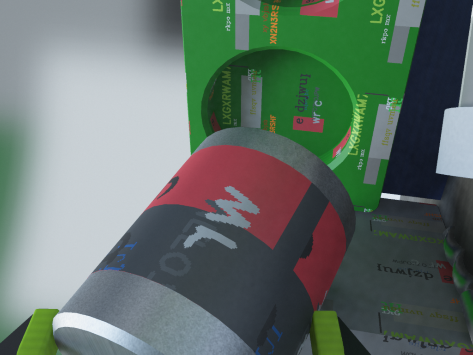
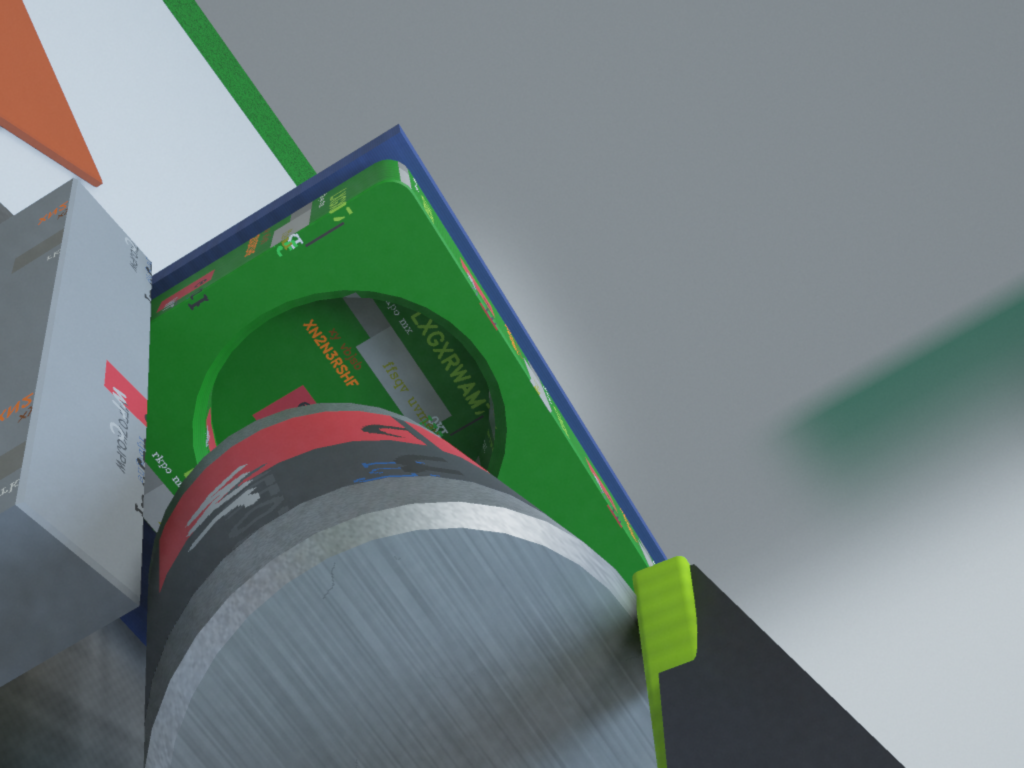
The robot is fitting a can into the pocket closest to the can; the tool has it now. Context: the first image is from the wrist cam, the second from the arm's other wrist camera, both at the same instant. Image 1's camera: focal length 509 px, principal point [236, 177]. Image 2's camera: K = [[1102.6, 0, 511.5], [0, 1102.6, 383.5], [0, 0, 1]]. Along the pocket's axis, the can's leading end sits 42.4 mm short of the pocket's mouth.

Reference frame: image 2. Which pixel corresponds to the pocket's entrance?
[352, 438]

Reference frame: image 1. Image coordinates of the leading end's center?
[272, 195]

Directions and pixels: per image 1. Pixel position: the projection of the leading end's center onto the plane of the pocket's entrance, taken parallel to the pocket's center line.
[288, 122]

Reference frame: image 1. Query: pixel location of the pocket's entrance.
[278, 121]

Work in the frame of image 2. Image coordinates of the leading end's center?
[329, 571]

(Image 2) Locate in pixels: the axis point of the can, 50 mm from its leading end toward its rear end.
[395, 701]

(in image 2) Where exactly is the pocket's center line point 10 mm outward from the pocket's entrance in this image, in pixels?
[352, 462]

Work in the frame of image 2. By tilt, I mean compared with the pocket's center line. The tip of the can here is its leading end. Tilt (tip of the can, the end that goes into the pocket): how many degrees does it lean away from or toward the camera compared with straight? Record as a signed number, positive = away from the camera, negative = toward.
16°

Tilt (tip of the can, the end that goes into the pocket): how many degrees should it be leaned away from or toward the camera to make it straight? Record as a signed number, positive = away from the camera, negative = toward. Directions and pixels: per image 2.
-16°

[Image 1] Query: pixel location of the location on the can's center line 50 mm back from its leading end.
[186, 330]

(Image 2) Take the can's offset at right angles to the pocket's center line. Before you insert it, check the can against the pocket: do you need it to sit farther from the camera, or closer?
Closer

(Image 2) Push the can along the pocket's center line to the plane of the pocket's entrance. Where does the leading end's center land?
[335, 449]

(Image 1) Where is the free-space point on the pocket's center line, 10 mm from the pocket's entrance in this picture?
[274, 136]

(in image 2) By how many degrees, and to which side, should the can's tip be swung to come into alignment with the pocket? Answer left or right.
9 degrees, right

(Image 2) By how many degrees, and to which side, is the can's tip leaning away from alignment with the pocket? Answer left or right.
9 degrees, left
